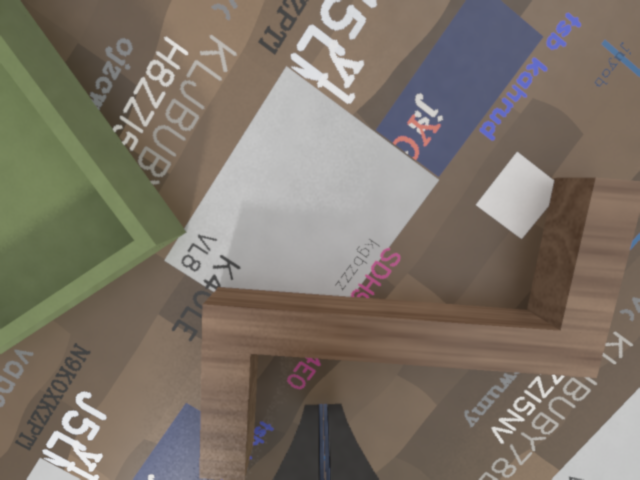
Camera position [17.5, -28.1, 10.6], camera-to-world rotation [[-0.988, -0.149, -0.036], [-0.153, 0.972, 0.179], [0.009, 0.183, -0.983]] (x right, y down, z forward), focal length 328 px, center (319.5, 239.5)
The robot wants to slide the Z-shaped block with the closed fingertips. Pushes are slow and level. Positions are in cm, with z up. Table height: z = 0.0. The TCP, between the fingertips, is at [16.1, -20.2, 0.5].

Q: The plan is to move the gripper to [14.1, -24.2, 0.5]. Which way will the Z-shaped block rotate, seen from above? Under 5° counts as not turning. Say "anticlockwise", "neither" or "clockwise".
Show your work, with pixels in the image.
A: The push goes from [323, 413] to [403, 314].
In the image, it goes mostly up.
The center of mass is at [398, 330]. Projected to the push's height, it's at [396, 326].
The push's line passes through the center of mass.
Pushing up, through the center of mass, slides it with almost no turn.
Answer: neither

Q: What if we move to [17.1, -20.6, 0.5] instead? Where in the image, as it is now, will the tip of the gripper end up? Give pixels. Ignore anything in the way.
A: [295, 399]
